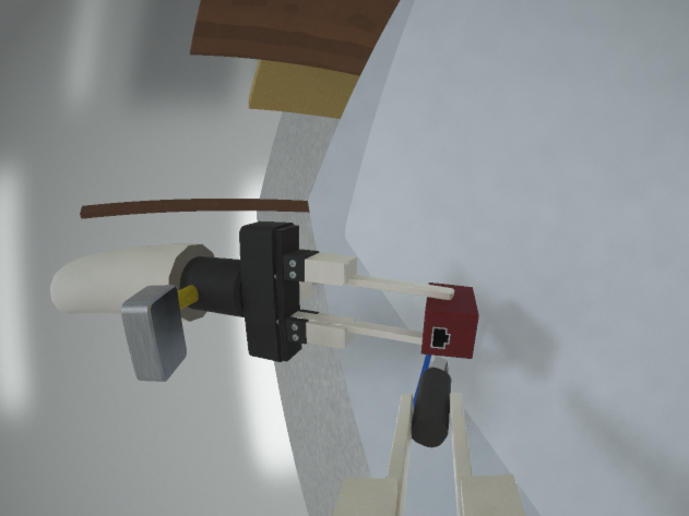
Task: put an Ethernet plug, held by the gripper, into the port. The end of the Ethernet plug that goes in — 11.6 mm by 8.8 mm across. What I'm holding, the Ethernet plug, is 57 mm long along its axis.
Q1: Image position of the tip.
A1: [437, 366]

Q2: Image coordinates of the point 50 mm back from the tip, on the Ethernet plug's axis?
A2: [430, 423]

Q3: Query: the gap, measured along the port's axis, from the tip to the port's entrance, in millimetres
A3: 28.9 mm

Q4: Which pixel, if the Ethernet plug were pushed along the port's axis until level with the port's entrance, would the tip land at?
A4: [438, 343]

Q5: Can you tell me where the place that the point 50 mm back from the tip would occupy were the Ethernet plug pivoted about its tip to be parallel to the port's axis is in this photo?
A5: [435, 422]

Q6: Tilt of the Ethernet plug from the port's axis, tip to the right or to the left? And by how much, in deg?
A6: right, 2.3 degrees

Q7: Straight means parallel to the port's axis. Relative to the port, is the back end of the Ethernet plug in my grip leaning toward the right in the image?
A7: No

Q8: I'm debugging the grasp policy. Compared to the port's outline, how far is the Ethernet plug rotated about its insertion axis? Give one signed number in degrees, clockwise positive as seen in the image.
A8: 21.6°

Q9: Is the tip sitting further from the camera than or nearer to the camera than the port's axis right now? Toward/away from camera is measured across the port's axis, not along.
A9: further

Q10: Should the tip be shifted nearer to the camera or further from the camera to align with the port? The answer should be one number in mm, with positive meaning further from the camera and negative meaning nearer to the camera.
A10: -3.4
